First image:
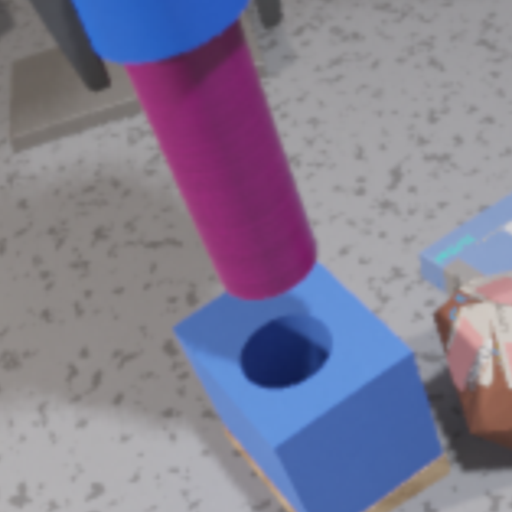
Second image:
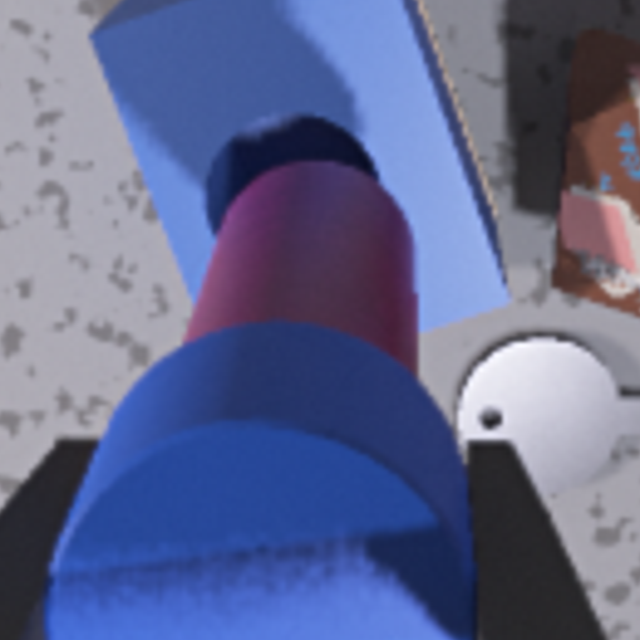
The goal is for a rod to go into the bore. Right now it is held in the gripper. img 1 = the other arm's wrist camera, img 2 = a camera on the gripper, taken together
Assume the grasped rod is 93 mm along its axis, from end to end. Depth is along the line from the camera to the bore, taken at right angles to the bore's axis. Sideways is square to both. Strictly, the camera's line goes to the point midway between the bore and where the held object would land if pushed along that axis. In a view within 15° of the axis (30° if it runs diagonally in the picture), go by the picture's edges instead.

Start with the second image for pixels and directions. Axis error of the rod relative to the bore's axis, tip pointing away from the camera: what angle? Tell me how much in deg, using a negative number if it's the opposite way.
0
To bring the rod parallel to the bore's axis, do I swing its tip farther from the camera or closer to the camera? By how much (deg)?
0°
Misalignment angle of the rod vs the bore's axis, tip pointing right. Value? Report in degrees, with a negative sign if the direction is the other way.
0
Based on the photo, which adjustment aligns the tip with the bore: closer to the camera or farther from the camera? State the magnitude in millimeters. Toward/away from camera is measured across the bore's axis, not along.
Farther, 1.6 mm
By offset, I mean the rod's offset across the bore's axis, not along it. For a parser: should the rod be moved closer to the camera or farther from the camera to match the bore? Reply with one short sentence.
It should be moved farther from the camera.
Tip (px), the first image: [270, 267]
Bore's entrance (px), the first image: [285, 350]
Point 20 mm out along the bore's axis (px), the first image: [262, 296]
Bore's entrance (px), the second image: [293, 200]
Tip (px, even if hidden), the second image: [317, 252]
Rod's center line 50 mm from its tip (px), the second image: [293, 406]
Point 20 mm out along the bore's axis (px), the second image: [284, 242]
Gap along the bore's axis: 27.0 mm
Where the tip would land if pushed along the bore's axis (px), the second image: [326, 194]
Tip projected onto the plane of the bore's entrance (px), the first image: [301, 342]
